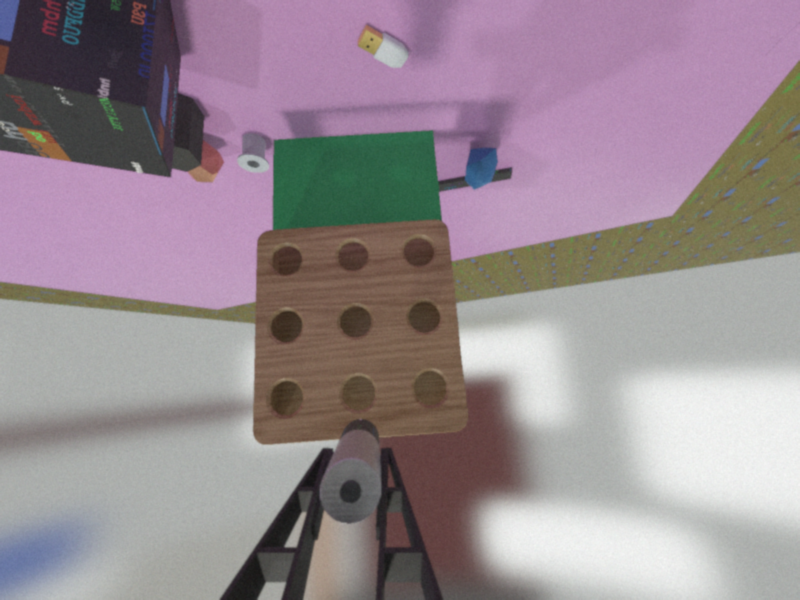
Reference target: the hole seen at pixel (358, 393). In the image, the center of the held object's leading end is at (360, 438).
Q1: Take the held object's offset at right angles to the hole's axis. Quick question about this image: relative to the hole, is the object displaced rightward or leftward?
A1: It's displaced rightward.
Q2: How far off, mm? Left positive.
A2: -5.7 mm
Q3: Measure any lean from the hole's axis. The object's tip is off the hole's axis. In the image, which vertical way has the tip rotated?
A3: Up
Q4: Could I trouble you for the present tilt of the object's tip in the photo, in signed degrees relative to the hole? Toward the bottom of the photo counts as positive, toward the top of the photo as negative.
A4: -2°
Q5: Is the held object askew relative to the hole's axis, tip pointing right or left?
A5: left
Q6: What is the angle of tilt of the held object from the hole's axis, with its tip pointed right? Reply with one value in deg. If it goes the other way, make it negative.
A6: -4
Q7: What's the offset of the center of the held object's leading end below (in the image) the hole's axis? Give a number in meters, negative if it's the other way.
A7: +0.0217
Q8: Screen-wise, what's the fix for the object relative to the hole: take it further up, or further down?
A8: Take it further up on the screen.
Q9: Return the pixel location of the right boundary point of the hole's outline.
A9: (374, 393)
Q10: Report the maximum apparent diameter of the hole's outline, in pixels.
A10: 35 px
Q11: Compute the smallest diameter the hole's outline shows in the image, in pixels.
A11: 33 px
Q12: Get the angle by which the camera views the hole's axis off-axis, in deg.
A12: 9 deg
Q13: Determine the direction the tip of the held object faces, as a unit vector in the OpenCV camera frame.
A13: [-0.07, 0.17, 0.98]
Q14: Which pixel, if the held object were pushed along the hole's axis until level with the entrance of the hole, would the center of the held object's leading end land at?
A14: (366, 427)
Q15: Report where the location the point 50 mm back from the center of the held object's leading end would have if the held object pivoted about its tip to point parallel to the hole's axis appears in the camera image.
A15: (345, 466)
